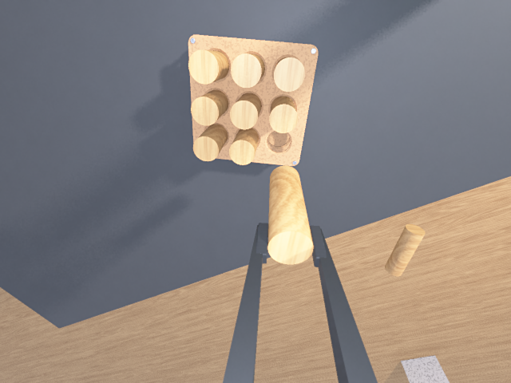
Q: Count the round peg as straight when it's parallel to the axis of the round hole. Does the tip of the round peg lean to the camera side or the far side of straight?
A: It leans to the camera side, by 2°.
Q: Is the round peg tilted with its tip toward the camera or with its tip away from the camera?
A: It's tilted 2° with its tip toward the camera.
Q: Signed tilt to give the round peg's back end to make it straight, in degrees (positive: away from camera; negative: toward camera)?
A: -2°
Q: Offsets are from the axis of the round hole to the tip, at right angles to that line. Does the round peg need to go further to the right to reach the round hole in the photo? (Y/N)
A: N
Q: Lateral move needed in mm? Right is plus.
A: -5.0 mm
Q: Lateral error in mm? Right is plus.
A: 5.0 mm
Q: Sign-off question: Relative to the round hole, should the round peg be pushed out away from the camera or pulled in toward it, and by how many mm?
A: In toward the camera, 8.7 mm
